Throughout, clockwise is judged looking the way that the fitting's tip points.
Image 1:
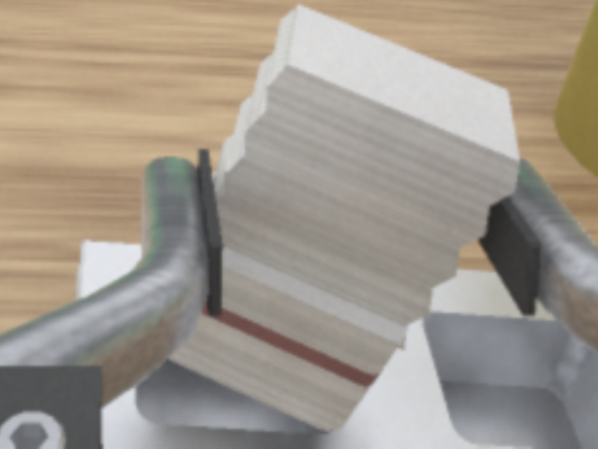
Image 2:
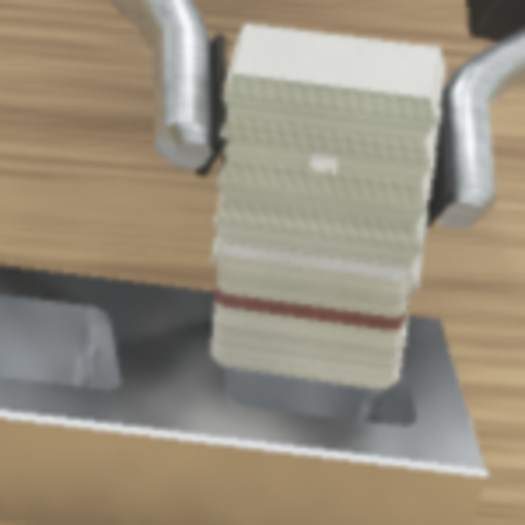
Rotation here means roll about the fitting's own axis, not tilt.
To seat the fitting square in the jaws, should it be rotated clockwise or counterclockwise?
counterclockwise

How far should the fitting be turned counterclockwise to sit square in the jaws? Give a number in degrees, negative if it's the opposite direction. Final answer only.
15
